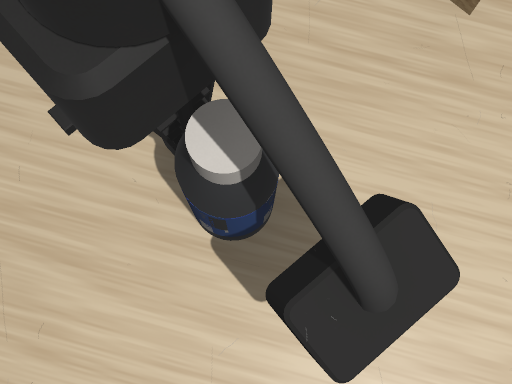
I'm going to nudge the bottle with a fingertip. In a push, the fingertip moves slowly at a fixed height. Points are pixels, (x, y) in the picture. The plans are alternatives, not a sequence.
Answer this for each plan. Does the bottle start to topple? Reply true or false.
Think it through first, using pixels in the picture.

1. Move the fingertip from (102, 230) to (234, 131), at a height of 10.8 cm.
Center of mass: (229, 178)
The push is 10.8 cm up, and the edge of the base is 2.2 cm past the center of mass.
Tipping takes table friction over about 0.2, and most tables have more.
Answer: true

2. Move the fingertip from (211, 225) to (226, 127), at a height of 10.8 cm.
Center of mass: (229, 178)
The push is 10.8 cm up, and the edge of the base is 2.2 cm past the center of mass.
Tipping takes table friction over about 0.2, and most tables have more.
Answer: true
